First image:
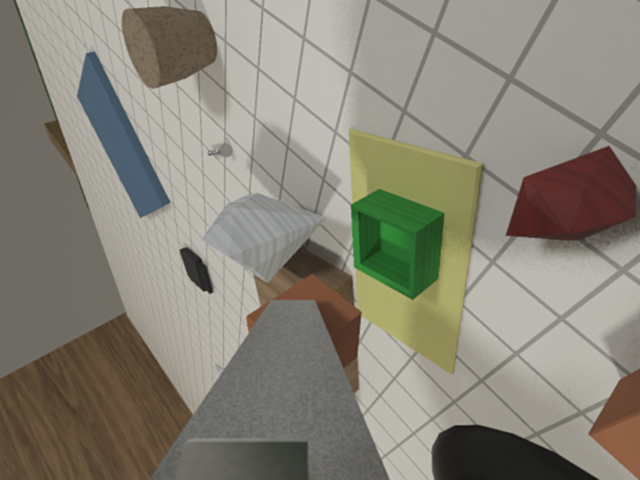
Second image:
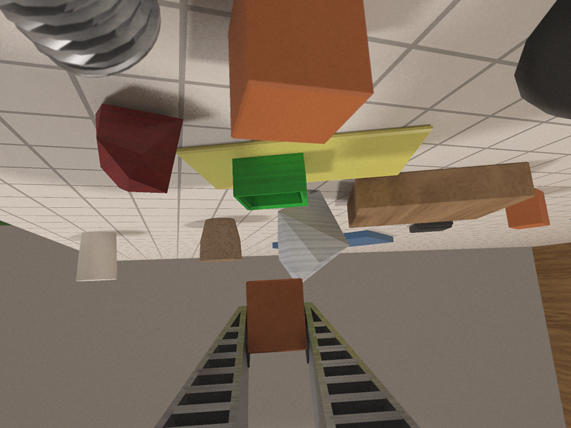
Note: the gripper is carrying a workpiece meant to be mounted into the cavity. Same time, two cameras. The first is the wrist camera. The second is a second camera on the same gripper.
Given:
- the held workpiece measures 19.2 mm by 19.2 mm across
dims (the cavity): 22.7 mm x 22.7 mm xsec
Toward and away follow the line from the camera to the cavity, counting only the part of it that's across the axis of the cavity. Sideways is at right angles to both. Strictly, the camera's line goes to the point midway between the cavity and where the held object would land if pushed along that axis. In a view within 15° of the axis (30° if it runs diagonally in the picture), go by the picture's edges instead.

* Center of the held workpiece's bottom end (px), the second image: (274, 279)
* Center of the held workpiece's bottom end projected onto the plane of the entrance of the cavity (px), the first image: (405, 263)
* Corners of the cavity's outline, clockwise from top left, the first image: (355, 212), (409, 236), (407, 291), (358, 265)
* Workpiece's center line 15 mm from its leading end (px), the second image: (276, 322)
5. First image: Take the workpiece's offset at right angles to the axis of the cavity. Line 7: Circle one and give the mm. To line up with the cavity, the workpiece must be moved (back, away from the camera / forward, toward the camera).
Back, away from the camera, 6.8 mm
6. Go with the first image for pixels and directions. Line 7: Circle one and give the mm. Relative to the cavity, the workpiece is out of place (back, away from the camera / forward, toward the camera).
Forward, toward the camera, 6.8 mm
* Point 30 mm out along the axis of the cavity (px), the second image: (277, 275)
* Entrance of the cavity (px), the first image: (381, 252)
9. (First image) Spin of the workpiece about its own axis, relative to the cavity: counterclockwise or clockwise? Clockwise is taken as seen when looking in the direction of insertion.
Clockwise
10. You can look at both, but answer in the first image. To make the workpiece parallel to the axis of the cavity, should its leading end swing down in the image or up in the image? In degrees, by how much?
0 degrees
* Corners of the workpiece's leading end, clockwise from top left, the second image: (247, 281), (300, 278), (297, 278), (250, 281)
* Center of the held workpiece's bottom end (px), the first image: (336, 314)
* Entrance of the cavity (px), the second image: (273, 201)
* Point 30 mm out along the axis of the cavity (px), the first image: (316, 296)
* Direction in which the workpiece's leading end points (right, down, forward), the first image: [0.73, -0.43, 0.53]
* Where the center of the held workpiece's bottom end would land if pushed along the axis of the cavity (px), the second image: (270, 195)
